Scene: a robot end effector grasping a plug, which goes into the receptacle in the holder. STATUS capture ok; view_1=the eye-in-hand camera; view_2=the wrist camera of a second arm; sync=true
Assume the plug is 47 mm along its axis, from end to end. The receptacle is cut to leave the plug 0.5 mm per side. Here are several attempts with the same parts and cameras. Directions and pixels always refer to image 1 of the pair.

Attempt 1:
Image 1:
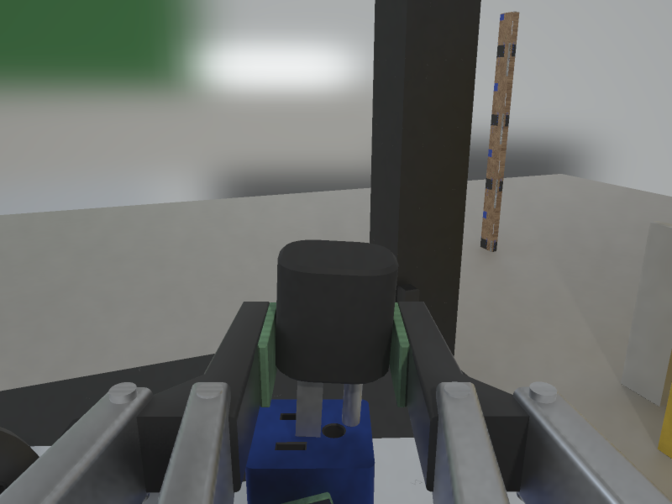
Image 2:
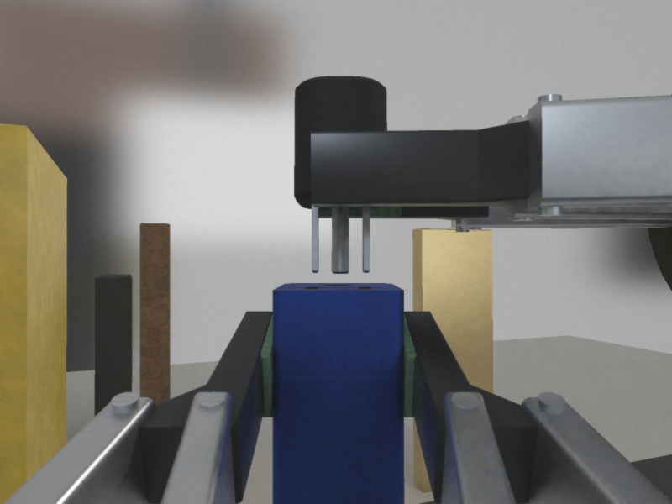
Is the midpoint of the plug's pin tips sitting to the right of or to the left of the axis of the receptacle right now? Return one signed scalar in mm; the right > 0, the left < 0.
+4.4
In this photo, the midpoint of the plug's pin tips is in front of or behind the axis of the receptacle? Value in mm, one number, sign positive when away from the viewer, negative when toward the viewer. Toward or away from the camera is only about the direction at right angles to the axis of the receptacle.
-0.7
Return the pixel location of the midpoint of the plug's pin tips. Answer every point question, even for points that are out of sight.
[328, 421]

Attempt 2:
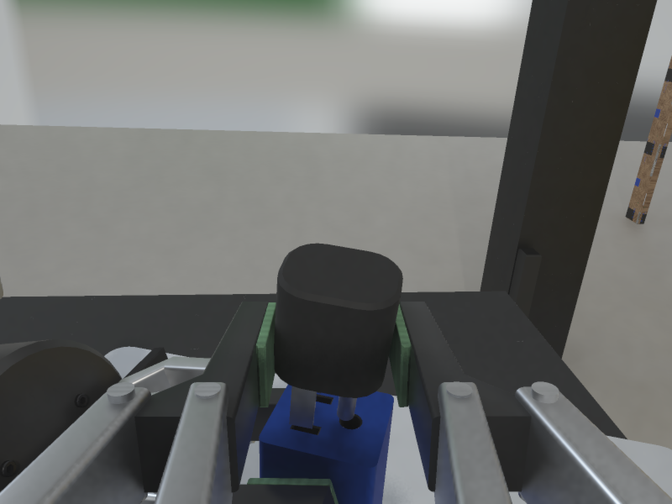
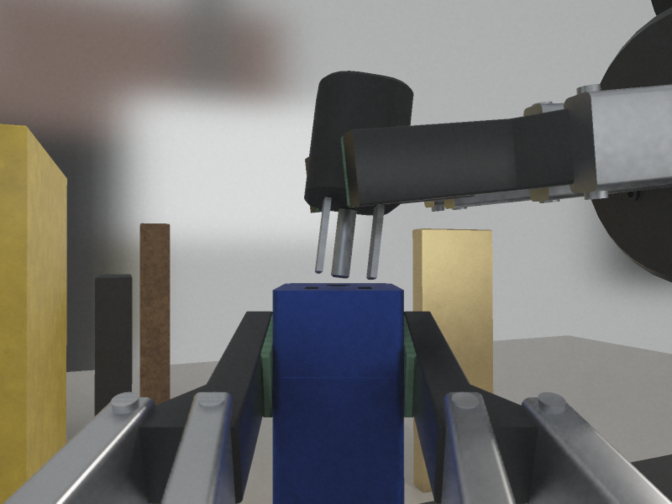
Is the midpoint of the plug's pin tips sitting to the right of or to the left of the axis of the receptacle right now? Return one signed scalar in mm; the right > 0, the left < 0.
-1.7
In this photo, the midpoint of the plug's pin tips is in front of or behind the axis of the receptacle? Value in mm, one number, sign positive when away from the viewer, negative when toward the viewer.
-0.7
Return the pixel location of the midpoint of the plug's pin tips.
[324, 410]

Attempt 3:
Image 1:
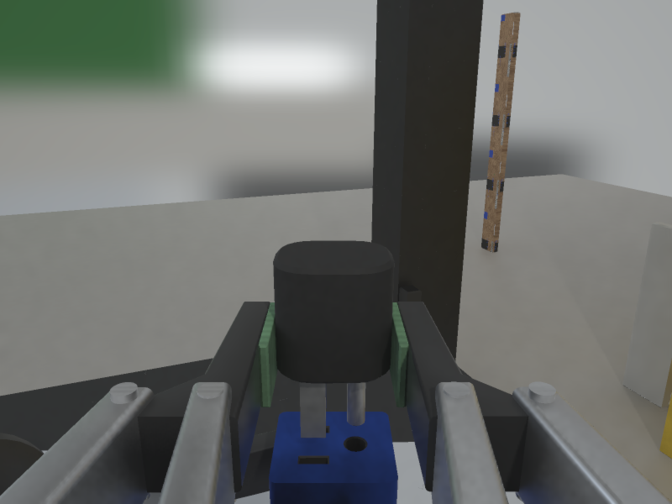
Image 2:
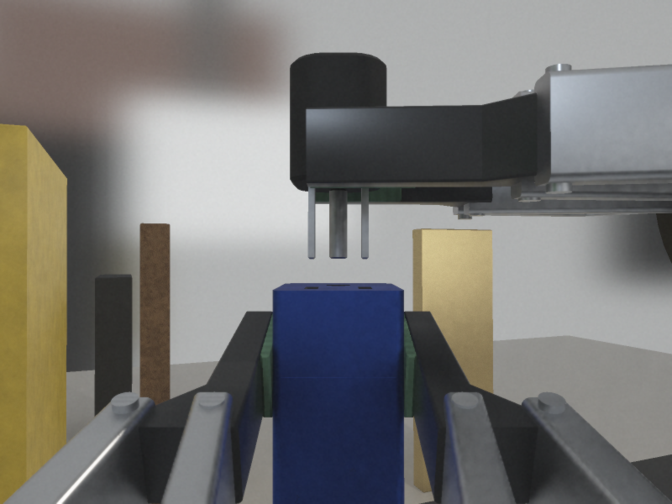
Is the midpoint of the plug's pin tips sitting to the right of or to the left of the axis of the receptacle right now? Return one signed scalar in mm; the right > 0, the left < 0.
0.0
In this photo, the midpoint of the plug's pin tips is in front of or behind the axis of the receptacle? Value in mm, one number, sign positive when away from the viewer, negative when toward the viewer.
0.0
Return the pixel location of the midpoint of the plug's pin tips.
[333, 421]

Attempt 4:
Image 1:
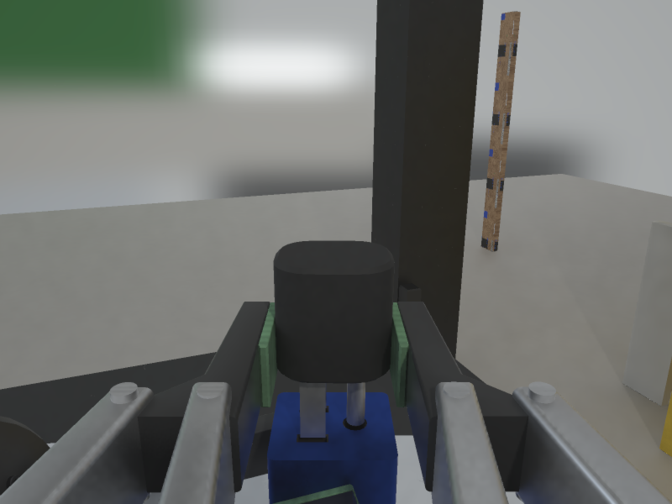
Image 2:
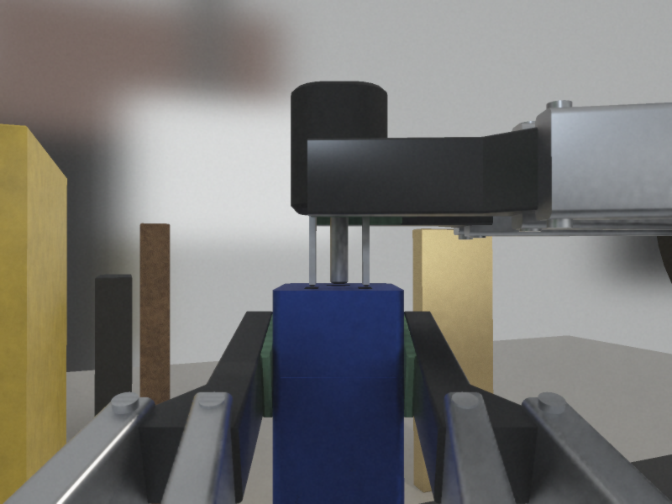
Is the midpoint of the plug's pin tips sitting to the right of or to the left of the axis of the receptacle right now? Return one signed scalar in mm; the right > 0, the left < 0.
+0.2
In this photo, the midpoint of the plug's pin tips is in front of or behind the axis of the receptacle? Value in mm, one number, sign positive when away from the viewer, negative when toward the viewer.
-0.2
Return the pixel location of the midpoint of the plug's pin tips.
[333, 421]
